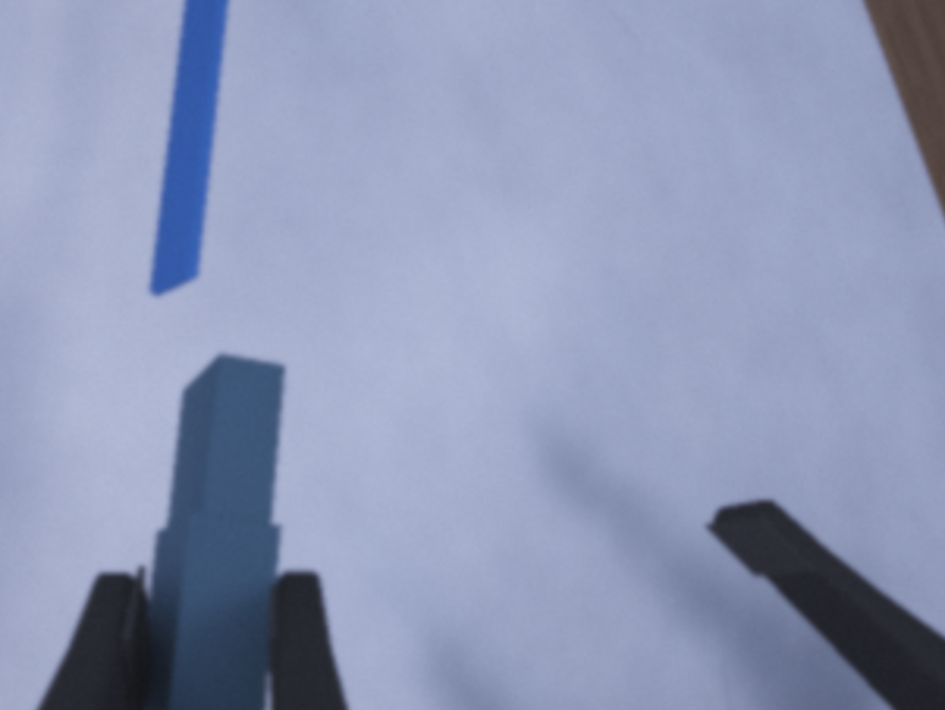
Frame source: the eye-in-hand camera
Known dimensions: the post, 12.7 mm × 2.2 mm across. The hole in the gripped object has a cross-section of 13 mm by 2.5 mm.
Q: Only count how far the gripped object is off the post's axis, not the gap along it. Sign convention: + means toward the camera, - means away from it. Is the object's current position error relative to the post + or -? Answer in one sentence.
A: The error is +.
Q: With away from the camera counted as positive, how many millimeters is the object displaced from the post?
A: -29.5 mm
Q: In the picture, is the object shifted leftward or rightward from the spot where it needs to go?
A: It's shifted rightward.
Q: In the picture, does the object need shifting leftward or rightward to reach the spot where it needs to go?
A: It needs shifting leftward.
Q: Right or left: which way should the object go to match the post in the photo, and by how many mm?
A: Left, 10.0 mm
